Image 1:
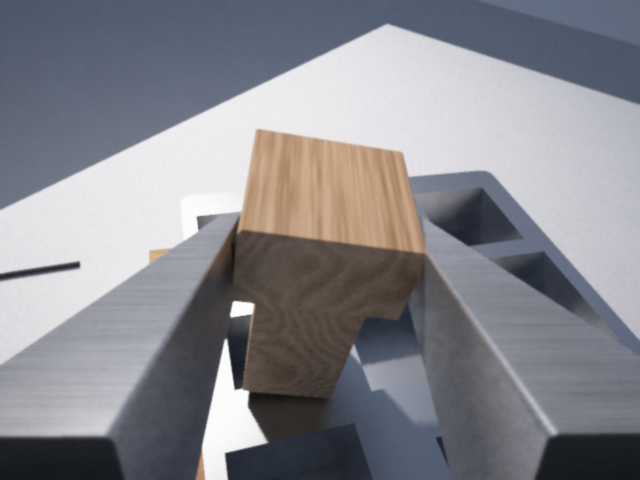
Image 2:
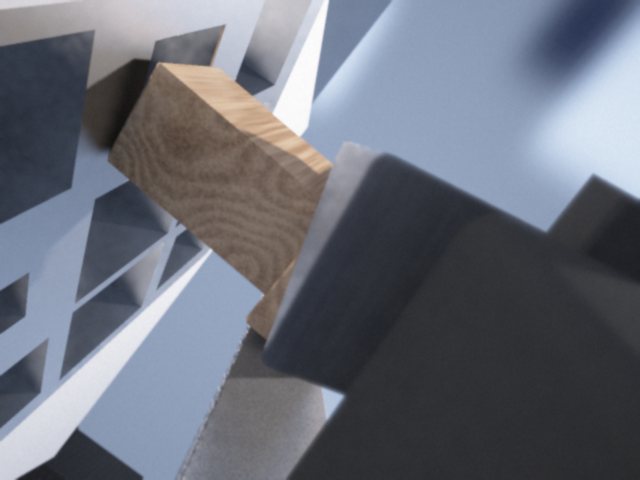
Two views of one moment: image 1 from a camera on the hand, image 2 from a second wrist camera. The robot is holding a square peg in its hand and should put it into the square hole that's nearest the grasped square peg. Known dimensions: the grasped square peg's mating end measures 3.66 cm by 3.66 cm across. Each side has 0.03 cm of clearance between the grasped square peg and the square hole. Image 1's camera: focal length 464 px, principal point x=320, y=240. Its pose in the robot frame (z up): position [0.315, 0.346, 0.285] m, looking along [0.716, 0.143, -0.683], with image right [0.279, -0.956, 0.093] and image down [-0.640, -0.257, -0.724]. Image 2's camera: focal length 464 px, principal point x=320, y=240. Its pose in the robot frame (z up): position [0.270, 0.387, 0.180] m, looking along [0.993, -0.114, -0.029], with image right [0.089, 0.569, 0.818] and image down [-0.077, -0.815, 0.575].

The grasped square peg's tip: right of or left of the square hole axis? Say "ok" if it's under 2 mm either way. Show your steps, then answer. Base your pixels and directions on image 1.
Tip at x=288, y=357, square hole at x=270, y=344
Gap along the axis ≈ 2.5 mm
Pushed straight in, it lands at x=288, y=360
Its miss has a component of 18.4 px right
Scale that way ≈ 2.23 px/mm
Offset = 18.4 / 2.23 = 8.3 mm
=> right
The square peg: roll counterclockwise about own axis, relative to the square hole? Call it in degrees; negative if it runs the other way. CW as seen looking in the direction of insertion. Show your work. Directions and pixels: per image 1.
Across its tip, its midline runs from x=249, y=353 to x=326, y=360
Matched to the square hole, that would run from x=249, y=362 to x=325, y=352
So it's rolled about 15° clockwise
=> -15
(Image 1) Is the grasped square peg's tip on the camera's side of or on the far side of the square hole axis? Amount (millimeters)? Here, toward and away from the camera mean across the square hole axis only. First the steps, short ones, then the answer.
Image 1: tip at x=288, y=357, square hole at x=270, y=344
Image 2: tip at x=163, y=109, square hole at x=179, y=83
Let g be the gap along the axis, d the offset away from image 1's camera, and s the offset to the right in image 1
s ≈ 8.3 mm
In image 1 it looks -5.3 mm out along the axis: 0.56 g + 0.83 d - 0.03 s = -5.3
In image 2 it looks 0.1 mm out along the axis: 0.9 g + 0.41 d + 0.13 s = 0.1
Solving: g = 2.4 mm, d = -7.7 mm
=> 7.7 mm to the camera's side
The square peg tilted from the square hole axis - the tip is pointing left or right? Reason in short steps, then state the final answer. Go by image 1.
Tip at x=288, y=357
50 mm back along its center line: x=307, y=284
If it were straight, that would be at x=294, y=282
The difference has a component of 12.9 px right
At about 2.72 px/mm, that's 12.9 / 2.72 = 4.7 mm
Its tail end leans asin(4.7 / 50) = 5° that way, so its tip points left
=> left
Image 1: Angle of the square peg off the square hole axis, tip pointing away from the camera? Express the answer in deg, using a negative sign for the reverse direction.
1
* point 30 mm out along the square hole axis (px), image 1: x=272, y=303
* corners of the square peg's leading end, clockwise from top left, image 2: x=157, y=63, x=212, y=68, x=168, y=143, x=108, y=155
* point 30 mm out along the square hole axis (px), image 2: x=250, y=132
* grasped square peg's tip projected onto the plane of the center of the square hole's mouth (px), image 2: x=157, y=104
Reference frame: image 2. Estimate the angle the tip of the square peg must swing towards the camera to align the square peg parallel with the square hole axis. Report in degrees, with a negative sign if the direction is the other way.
-1
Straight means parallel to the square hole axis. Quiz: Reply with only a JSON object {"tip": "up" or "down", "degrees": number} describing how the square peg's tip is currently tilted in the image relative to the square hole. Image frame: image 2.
{"tip": "up", "degrees": 5}
